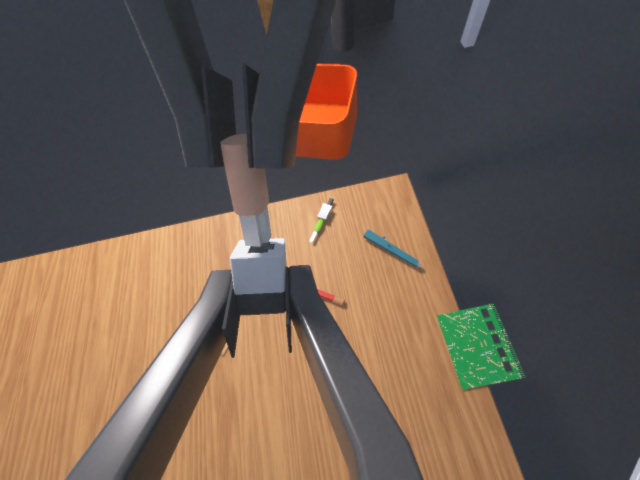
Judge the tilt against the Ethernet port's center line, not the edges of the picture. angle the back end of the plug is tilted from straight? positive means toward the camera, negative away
+13.0°
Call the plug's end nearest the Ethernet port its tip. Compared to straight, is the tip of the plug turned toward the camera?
No
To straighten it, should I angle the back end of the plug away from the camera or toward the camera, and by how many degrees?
Away from the camera, 13.0 degrees
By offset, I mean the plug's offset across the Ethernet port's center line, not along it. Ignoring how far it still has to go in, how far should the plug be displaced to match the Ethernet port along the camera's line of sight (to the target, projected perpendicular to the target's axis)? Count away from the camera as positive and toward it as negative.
-2.9 mm
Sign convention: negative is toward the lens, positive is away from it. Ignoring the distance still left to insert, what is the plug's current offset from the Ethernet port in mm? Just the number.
2.9
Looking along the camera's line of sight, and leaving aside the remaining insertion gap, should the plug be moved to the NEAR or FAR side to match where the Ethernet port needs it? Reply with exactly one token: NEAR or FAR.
NEAR
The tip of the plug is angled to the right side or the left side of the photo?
It is angled to the right side.
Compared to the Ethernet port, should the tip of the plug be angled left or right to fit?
Left.
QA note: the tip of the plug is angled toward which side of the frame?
Right
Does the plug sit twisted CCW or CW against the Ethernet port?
It sits twisted 13.8° CW.
